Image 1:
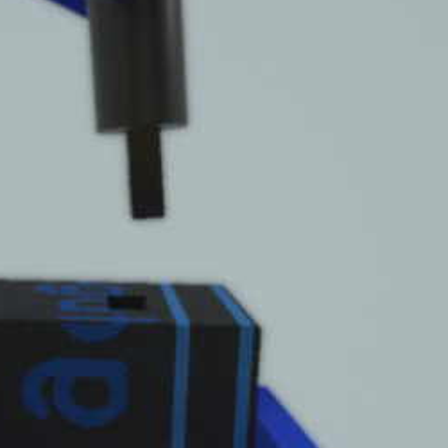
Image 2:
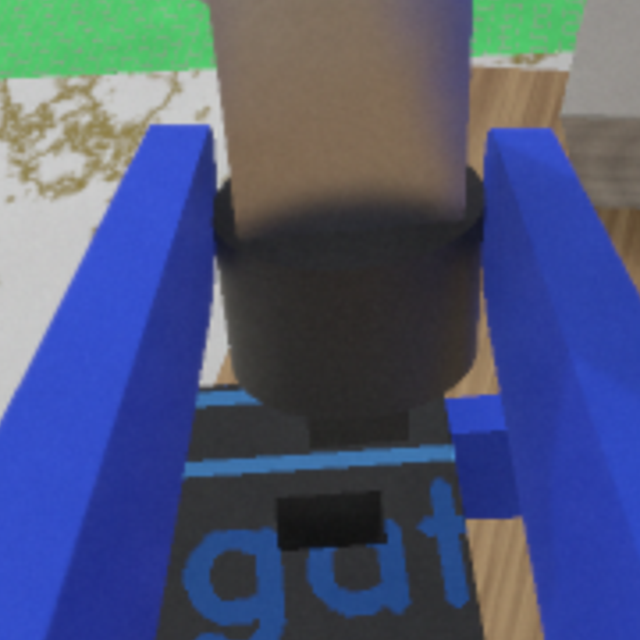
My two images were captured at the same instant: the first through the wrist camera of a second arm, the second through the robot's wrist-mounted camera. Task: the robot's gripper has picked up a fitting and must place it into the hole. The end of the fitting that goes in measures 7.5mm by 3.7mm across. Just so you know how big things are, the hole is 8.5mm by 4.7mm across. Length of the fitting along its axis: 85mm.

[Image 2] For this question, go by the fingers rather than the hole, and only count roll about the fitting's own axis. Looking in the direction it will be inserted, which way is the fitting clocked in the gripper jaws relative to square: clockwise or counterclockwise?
Counterclockwise

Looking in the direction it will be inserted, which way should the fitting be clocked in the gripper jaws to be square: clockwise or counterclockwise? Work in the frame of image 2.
Clockwise

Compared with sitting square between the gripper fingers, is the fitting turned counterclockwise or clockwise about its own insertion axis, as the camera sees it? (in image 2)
Counterclockwise

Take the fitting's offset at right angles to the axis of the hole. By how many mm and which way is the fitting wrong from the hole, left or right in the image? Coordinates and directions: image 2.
1.9 mm right

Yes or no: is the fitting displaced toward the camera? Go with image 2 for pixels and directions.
No

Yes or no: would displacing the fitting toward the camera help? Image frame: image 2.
Yes

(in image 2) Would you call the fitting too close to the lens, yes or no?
No

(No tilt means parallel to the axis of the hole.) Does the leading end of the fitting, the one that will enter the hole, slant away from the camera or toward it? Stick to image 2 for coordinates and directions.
away

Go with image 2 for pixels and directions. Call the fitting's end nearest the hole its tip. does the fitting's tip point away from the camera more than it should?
yes

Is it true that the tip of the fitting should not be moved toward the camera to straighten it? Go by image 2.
No

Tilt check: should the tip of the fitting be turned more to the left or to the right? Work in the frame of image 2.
left

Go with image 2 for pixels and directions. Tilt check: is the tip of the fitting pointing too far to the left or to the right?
right

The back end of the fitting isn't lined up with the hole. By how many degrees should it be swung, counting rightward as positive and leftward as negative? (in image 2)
+2°
